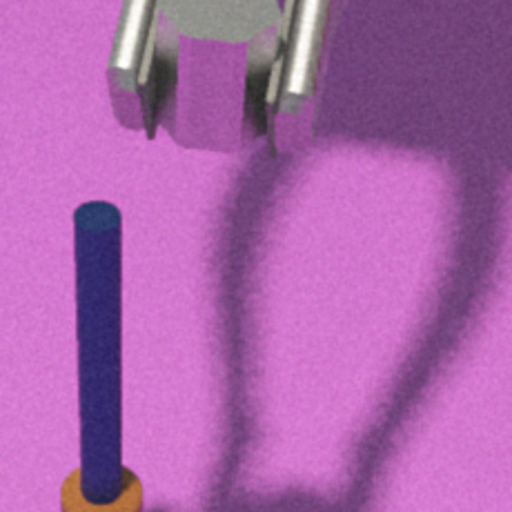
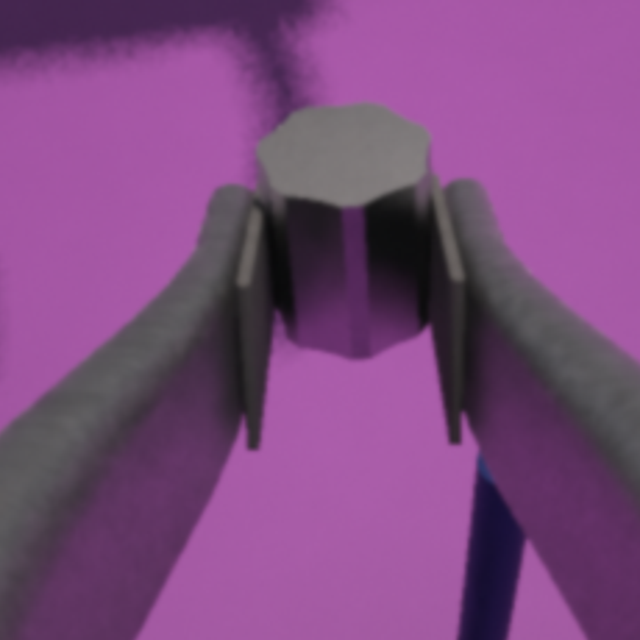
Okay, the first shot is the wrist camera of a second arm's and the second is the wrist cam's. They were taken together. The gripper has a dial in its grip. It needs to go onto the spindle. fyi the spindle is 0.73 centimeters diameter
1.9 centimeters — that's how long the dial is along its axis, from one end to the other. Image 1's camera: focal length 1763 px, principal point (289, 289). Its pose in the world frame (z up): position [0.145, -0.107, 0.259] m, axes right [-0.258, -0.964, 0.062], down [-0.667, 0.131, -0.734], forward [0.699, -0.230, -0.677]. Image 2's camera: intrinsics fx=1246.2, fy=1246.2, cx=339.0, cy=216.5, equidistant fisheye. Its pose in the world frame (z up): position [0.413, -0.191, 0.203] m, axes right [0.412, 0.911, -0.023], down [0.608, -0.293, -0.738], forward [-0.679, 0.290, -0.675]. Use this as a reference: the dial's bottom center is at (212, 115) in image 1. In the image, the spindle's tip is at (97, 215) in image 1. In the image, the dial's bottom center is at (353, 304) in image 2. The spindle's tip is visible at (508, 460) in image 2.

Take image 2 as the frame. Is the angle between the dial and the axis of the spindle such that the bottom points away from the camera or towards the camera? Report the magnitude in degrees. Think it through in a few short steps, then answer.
If it were straight, the dial would be seen about 43° from end-on
It's seen about 47° from end-on
Its tail end leans 47 - 43 = 4° away from the camera, so its bottom points towards the camera
Answer: Towards, 4 deg

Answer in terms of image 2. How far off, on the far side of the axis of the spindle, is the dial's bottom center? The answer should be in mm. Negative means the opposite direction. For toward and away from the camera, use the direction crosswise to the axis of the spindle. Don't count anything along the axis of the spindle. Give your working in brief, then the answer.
Image 2: bottom at (353, 304), spindle at (508, 460)
Image 1: bottom at (212, 115), spindle at (97, 215)
Let g be the gap along the axis, d the offset away from image 2's camera, and s the offset to the right in image 2
s ≈ -17.5 mm
In image 2 it looks 13.5 mm out along the axis: 0.6 g + 0.8 d + 0.08 s = 13.5
In image 1 it looks 13.6 mm out along the axis: 0.76 g - 0.61 d + 0.22 s = 13.6
Solving: g = 23.7 mm, d = 0.9 mm
Answer: +0.9

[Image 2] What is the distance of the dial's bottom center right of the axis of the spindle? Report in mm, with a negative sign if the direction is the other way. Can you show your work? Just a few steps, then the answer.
Bottom at (353, 304), spindle at (508, 460)
Gap along the axis ≈ 23.7 mm
Pushed straight on, it lands at (356, 445)
Its miss has a component of 152.0 px left
Scale that way ≈ 8.71 px/mm
Offset = 152.0 / 8.71 = 17.5 mm
Answer: -17.5
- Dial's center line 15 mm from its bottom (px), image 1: (218, 29)
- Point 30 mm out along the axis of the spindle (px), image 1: (94, 49)
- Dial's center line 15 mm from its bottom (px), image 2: (346, 187)
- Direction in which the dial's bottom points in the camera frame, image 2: [0.05, 0.78, 0.63]
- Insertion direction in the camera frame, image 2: [0.02, 0.74, 0.67]
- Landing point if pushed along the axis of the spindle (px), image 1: (207, 244)

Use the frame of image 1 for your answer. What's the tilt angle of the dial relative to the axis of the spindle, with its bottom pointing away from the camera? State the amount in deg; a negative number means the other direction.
+4

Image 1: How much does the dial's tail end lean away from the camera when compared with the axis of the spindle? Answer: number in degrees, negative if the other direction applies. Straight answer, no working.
-4
